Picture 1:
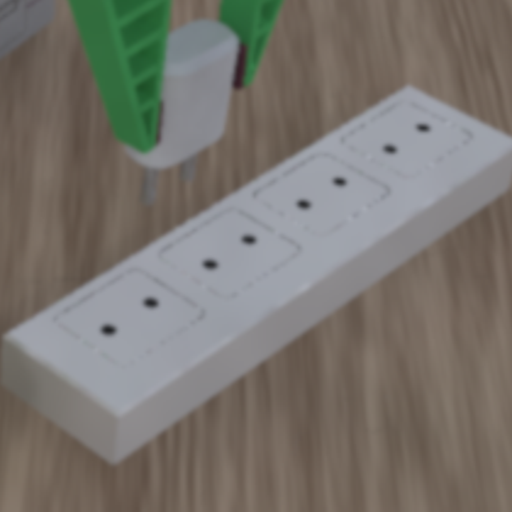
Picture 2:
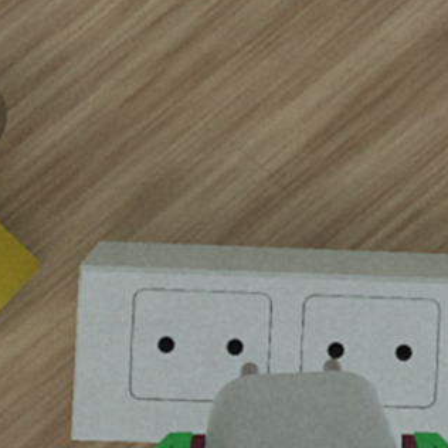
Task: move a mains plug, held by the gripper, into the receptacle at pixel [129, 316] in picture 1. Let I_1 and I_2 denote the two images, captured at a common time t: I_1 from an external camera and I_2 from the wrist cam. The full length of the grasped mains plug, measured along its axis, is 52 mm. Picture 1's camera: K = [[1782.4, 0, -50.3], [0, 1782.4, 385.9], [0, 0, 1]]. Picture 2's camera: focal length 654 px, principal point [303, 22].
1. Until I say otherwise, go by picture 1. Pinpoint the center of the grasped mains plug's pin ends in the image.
[166, 190]
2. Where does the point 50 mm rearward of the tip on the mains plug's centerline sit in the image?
[188, 46]
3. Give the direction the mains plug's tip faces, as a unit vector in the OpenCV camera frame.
[-0.05, 0.76, 0.65]
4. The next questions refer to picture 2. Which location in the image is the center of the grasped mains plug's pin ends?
[290, 368]
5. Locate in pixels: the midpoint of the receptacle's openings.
[200, 345]
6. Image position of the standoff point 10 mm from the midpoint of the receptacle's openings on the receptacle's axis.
[195, 364]
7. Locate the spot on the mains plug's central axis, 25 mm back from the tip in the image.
[298, 437]
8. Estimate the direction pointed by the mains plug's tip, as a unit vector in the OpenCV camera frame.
[-0.08, 0.00, 1.00]
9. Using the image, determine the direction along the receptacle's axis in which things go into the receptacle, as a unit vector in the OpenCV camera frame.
[-0.03, 0.00, 1.00]
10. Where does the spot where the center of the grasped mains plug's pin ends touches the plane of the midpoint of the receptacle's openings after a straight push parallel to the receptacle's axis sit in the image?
[290, 311]
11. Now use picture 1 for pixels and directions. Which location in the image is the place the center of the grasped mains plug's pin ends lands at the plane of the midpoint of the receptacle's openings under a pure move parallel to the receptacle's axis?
[157, 267]
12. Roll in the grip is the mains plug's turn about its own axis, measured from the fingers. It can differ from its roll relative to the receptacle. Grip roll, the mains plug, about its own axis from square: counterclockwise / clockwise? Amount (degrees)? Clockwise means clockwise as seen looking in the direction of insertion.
0.0°
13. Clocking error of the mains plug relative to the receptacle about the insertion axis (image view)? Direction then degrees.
CCW 2.7 deg
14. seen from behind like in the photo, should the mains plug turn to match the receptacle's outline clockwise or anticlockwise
clockwise
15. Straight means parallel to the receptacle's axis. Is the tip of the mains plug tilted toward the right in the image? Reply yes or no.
no
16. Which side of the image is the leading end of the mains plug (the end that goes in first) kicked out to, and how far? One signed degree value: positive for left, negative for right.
1.8°
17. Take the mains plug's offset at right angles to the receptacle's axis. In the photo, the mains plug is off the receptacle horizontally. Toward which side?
The right side
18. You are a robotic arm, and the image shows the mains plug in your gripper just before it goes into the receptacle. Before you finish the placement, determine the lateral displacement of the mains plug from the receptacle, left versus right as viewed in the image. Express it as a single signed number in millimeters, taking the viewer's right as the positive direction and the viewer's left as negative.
+7.0 mm
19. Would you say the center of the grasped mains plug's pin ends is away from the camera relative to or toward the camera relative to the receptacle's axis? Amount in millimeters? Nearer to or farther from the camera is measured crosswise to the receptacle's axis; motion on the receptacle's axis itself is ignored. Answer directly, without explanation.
away, 25.5 mm
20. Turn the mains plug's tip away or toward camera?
away
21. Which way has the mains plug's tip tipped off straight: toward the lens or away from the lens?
Toward the lens, by 2.5°.
